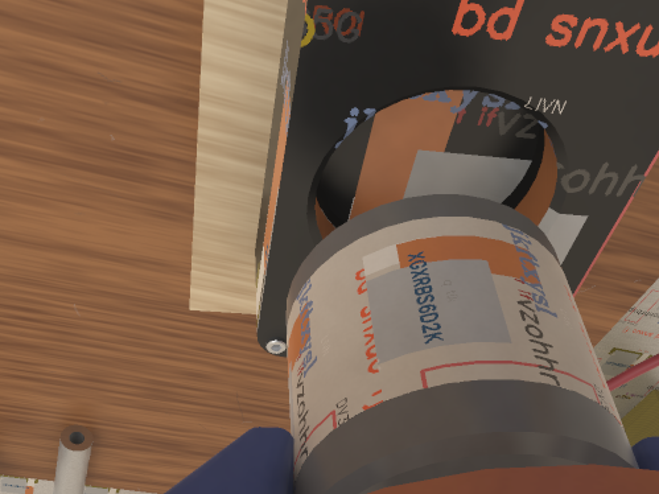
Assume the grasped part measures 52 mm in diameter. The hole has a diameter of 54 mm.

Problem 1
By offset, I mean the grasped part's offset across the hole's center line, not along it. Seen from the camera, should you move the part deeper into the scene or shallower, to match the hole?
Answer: Deeper
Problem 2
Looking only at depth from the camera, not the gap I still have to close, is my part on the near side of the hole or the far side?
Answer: It's on the near side.
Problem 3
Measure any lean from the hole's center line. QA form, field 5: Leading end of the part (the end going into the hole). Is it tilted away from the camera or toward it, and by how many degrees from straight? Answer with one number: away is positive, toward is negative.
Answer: 3°
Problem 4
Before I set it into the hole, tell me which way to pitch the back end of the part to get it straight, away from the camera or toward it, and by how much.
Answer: Away from the camera by 3°
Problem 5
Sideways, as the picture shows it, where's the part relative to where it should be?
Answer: Too far left
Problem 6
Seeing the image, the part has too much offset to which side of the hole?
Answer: The left
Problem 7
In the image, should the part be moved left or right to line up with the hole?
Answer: Right
